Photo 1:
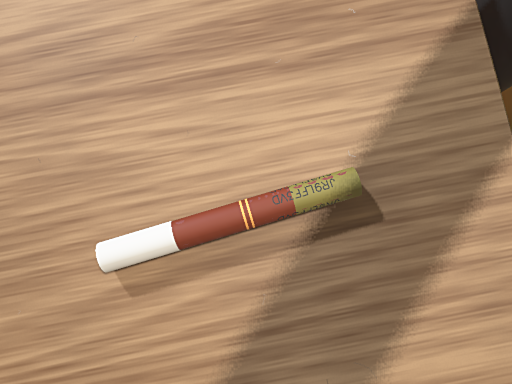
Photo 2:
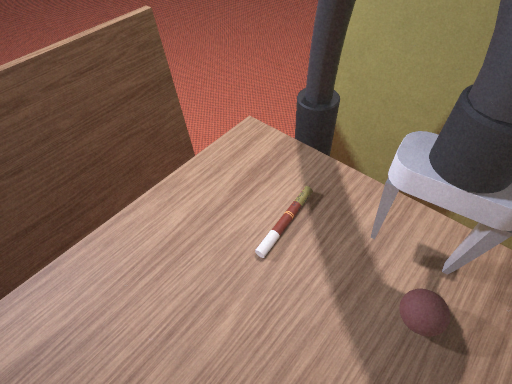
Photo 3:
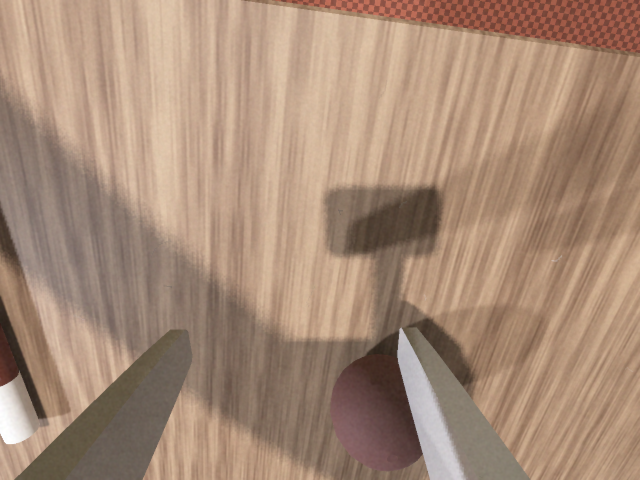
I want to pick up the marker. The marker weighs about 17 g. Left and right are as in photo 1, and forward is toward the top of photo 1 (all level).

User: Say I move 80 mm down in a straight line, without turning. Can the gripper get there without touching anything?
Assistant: No
